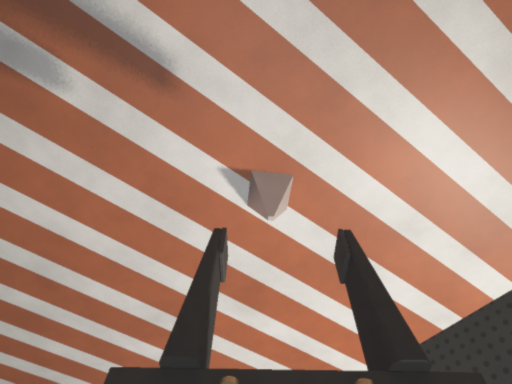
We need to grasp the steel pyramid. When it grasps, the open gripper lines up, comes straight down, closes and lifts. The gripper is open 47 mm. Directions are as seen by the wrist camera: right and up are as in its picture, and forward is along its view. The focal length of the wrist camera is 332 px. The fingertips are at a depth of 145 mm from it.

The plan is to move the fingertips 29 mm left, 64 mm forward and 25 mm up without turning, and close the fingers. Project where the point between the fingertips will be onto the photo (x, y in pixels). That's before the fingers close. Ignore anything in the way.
[228, 186]

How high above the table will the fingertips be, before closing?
15 mm

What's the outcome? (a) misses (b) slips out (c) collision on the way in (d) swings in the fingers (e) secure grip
c

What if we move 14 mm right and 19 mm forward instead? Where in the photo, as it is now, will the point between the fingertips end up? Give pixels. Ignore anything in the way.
[306, 236]

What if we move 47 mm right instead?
[390, 242]
